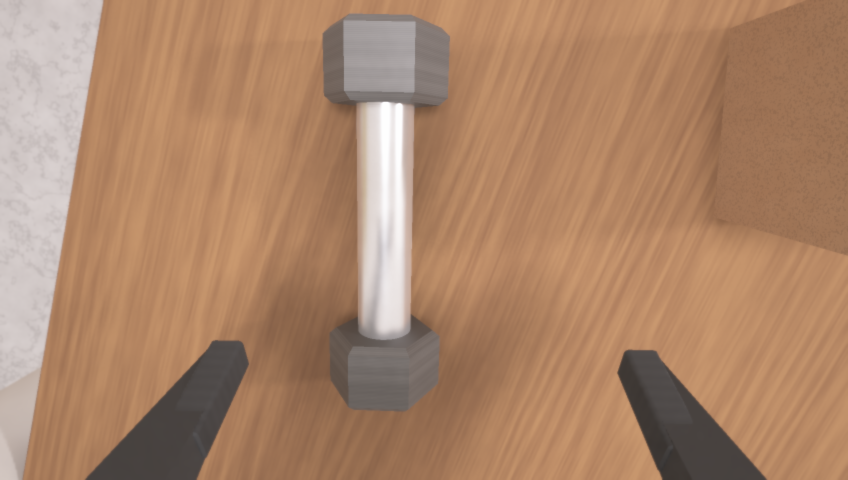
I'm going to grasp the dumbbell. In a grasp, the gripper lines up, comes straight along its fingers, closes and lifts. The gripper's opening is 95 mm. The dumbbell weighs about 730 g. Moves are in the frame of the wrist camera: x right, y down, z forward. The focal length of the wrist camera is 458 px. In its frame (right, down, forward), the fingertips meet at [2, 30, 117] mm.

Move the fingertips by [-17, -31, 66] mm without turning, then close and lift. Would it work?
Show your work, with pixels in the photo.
Open fingertips: [268, 233] and [505, 237]
Their height above the table: 42 mm
Way in: clear.
Between the pads: nothing. They close 7 mm short of it.
Answer: No.
